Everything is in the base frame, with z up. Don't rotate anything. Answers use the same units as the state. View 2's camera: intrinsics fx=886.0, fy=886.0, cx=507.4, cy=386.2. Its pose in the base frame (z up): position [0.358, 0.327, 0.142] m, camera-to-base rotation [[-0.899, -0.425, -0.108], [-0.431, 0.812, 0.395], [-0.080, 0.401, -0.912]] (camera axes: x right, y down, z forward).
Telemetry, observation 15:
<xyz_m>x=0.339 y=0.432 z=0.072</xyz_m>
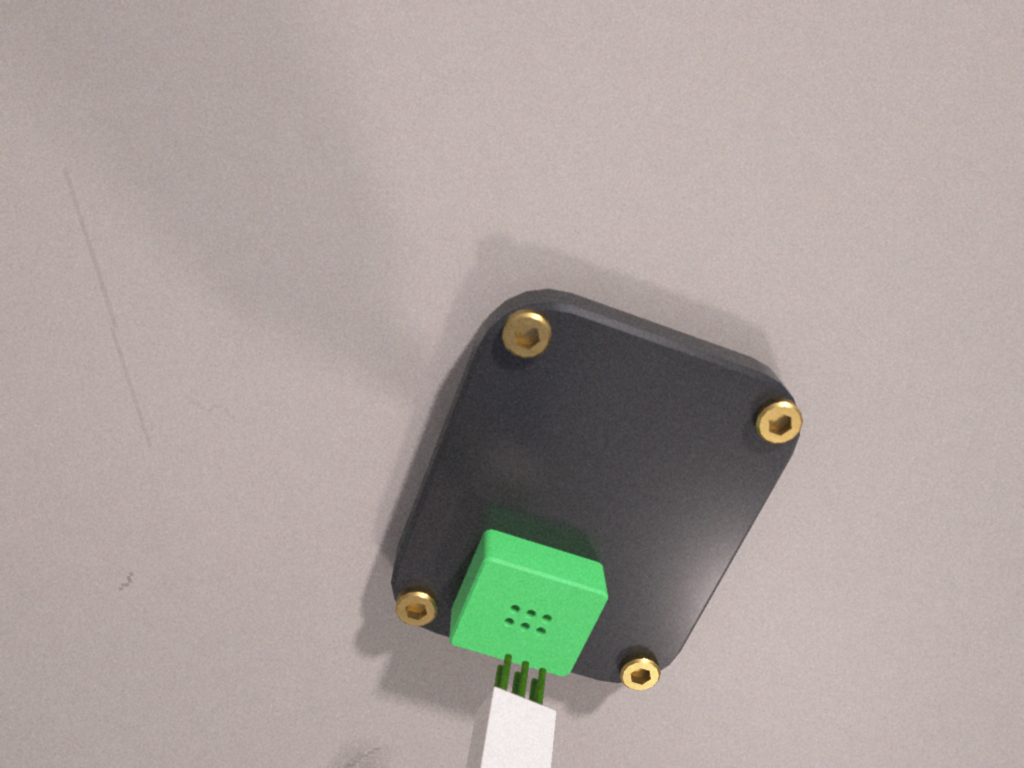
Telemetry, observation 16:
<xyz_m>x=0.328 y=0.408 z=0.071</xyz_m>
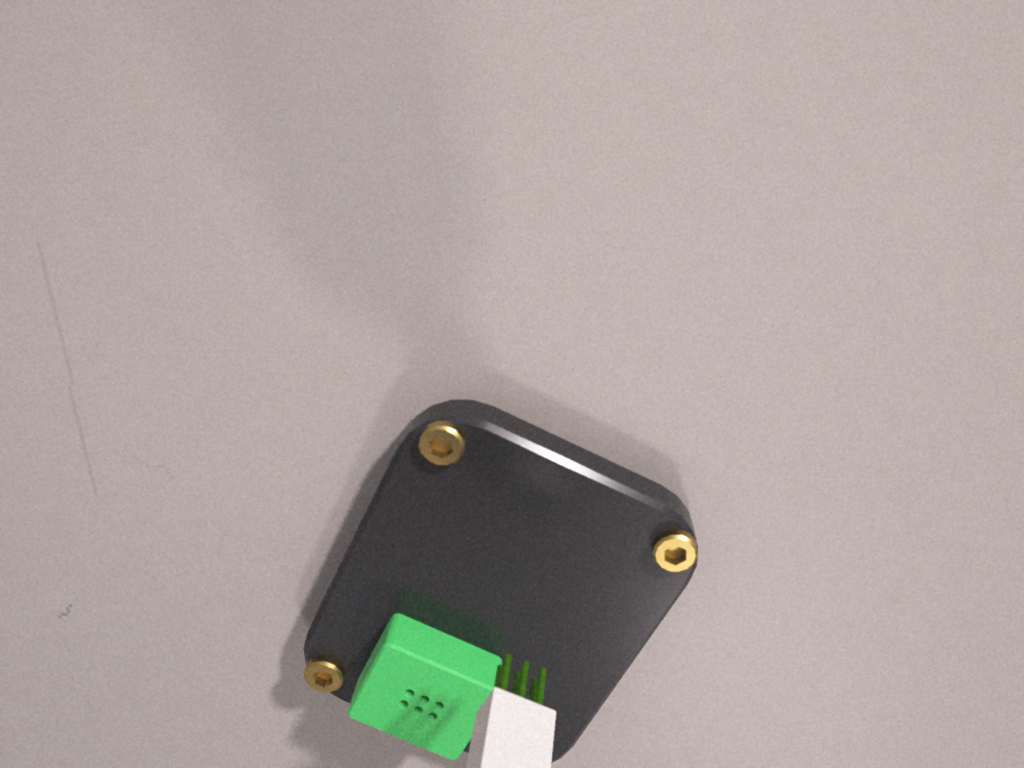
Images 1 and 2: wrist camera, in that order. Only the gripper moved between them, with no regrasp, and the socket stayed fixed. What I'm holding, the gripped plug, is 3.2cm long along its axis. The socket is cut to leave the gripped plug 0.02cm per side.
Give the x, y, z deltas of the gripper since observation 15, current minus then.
x=-0.011 y=-0.024 z=-0.001
